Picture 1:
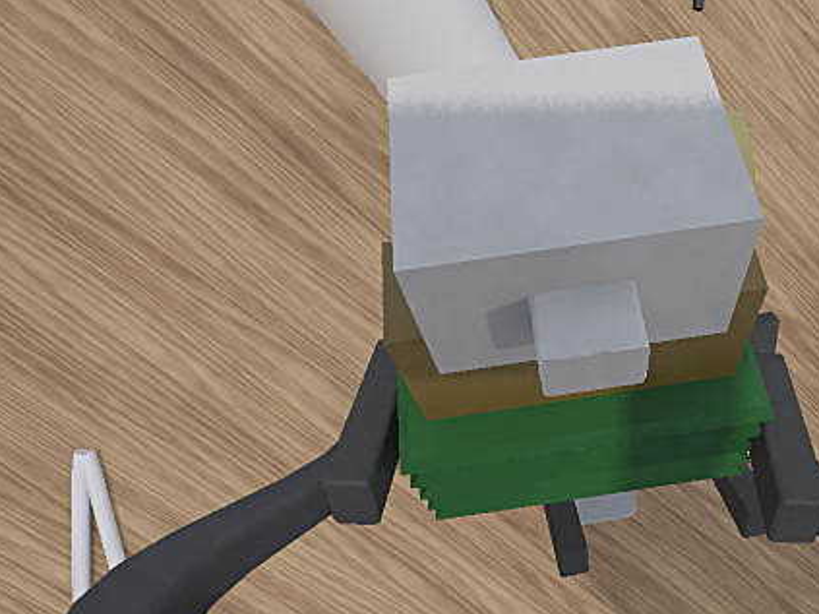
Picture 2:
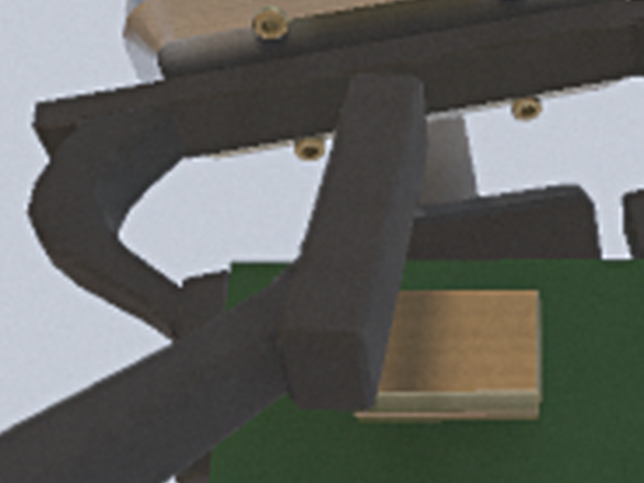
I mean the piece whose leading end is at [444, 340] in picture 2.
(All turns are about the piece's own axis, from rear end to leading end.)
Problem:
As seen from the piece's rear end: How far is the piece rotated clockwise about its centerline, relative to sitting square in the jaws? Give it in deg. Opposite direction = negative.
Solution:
-11
